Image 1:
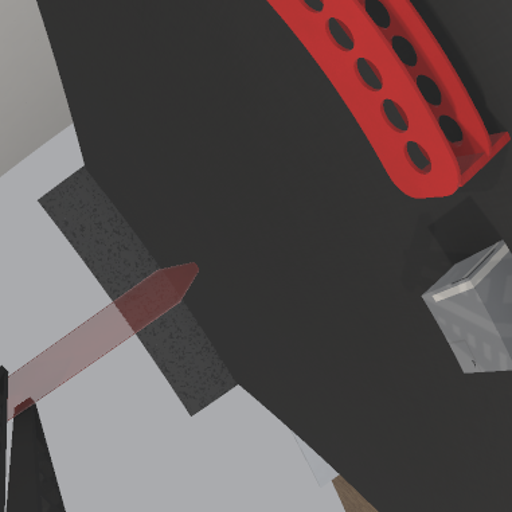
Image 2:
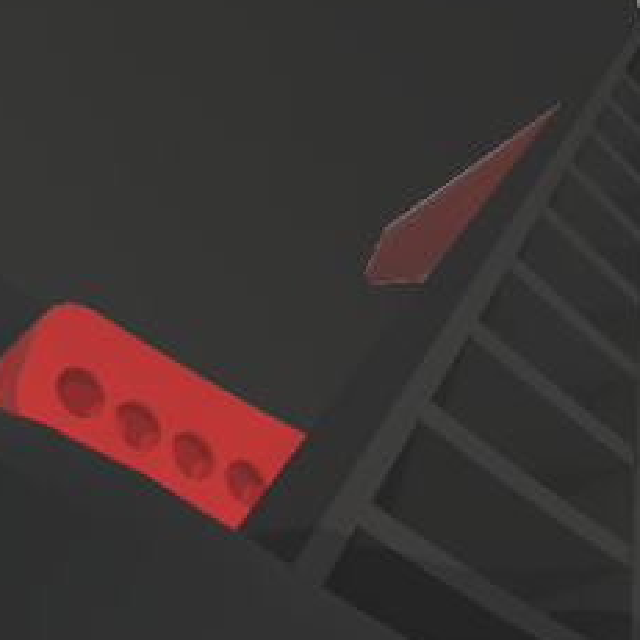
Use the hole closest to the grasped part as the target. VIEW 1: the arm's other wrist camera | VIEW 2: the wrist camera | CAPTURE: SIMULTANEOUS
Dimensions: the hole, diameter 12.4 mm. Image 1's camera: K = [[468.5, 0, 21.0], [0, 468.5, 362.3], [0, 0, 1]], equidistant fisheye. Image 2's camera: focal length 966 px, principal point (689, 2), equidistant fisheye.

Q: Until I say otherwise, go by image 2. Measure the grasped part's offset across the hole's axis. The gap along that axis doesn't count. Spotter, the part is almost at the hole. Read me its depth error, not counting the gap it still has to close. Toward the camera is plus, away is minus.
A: +3 mm

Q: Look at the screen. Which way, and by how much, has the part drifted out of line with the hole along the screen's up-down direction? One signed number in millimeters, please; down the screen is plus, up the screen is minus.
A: +1 mm
